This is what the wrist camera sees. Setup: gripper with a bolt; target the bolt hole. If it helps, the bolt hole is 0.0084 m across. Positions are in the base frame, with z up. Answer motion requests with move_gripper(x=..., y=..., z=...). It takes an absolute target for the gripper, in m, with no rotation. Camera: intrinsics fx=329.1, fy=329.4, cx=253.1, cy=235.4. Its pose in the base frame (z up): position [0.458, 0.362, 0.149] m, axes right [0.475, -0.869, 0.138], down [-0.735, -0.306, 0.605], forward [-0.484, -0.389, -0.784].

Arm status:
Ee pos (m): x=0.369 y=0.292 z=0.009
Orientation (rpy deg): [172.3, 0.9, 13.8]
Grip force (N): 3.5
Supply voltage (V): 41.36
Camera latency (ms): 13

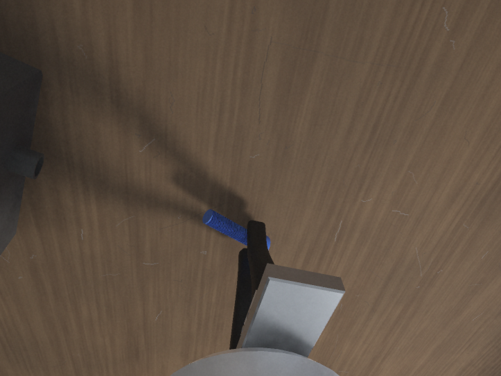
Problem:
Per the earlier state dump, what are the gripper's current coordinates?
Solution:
x=0.369 y=0.292 z=0.009
